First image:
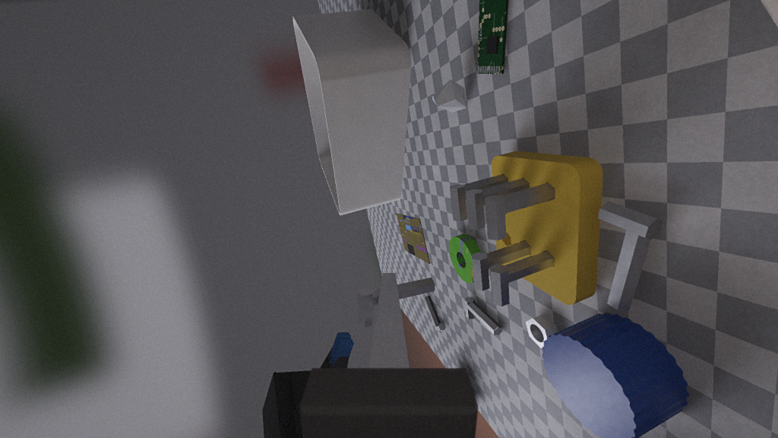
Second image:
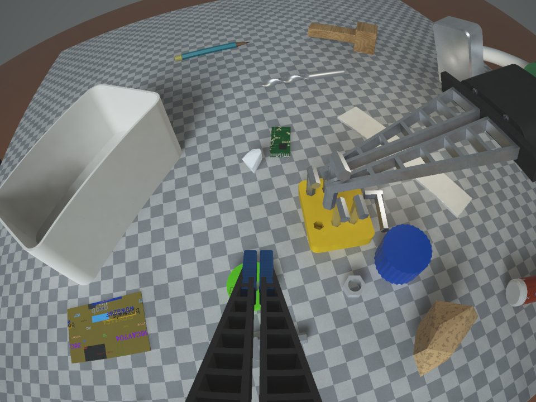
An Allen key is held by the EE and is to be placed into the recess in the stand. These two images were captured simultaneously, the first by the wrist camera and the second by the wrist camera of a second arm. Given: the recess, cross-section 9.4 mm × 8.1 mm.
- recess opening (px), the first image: (506, 238)
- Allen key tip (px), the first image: (431, 284)
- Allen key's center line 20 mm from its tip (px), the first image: (399, 291)
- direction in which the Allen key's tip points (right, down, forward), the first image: [0.92, -0.11, 0.39]
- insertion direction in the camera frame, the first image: [0.93, -0.26, 0.25]
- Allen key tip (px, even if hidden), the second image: (328, 206)
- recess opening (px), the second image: (318, 225)
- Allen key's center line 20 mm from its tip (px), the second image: (332, 184)
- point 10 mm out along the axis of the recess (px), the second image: (319, 219)
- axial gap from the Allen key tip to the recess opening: 50.4 mm
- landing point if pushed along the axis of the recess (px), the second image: (321, 238)
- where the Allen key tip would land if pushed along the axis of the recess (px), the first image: (507, 257)

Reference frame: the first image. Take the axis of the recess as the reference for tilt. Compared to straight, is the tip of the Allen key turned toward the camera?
No

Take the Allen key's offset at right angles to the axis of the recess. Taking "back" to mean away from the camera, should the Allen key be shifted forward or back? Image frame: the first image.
forward

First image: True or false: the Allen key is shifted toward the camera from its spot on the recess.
False

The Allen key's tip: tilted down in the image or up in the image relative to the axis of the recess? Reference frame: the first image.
down

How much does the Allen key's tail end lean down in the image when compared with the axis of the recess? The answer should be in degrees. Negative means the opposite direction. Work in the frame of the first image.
-6

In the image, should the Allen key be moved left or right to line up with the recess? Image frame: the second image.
Left

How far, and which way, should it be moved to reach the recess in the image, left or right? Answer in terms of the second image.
4.6 mm left

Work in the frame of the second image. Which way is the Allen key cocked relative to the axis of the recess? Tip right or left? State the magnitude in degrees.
1 degree left
